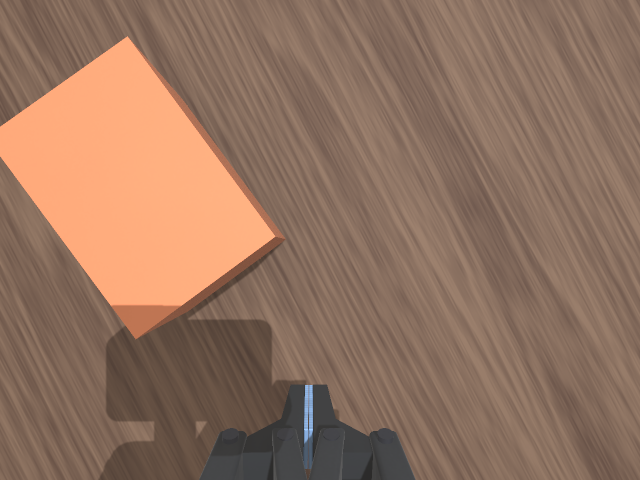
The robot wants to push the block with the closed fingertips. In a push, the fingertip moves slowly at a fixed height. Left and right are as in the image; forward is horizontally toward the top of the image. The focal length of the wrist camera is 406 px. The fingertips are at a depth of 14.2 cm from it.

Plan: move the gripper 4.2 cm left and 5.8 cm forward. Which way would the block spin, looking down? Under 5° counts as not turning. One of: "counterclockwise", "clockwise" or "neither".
neither

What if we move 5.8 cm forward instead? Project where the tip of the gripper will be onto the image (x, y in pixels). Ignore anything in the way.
(308, 234)
